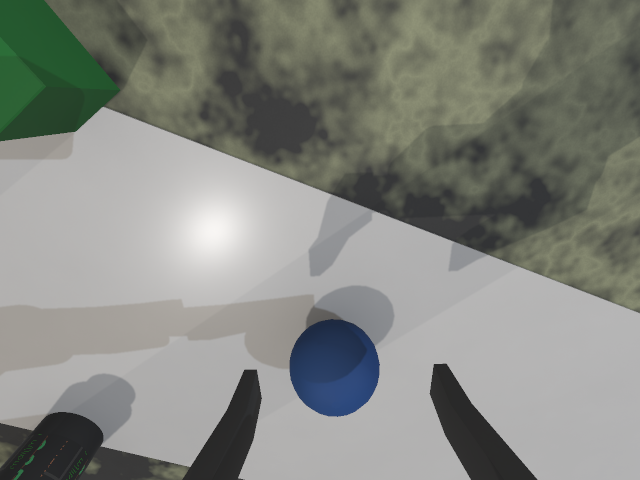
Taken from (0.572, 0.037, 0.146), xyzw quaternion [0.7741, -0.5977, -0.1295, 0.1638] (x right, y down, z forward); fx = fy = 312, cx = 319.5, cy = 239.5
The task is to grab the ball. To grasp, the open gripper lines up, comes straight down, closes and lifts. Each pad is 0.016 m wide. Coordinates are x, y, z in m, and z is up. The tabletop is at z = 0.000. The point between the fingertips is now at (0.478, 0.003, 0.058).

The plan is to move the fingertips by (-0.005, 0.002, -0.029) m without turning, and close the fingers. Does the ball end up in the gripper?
No

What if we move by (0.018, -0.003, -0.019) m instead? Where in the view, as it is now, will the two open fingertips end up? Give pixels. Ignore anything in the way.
(282, 320) and (441, 315)
